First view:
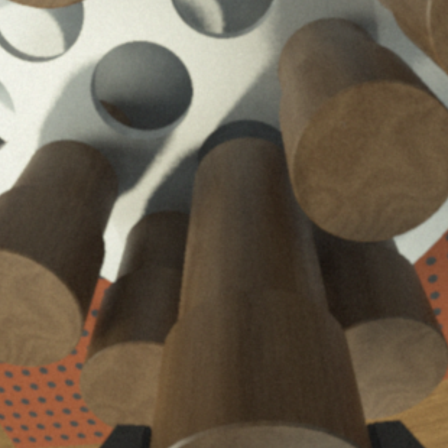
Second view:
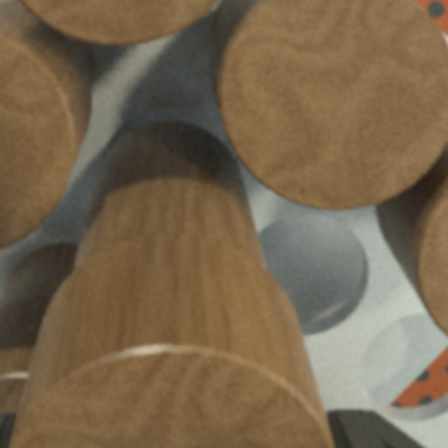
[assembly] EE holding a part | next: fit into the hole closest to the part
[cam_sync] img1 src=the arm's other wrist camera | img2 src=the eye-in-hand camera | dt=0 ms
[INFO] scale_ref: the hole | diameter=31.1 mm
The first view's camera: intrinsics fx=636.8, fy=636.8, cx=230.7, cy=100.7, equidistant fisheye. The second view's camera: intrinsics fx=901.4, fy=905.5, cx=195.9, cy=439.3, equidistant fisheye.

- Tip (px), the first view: (247, 186)
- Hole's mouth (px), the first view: (246, 166)
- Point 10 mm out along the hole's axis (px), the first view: (246, 180)
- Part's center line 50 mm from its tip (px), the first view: (252, 289)
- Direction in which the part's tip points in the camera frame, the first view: [0.00, -0.33, 0.94]
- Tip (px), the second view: (169, 192)
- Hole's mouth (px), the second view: (169, 174)
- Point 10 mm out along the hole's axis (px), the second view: (169, 187)
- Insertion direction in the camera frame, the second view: [-0.03, -0.54, 0.84]
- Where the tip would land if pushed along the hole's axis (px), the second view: (169, 174)
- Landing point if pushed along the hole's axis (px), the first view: (246, 166)
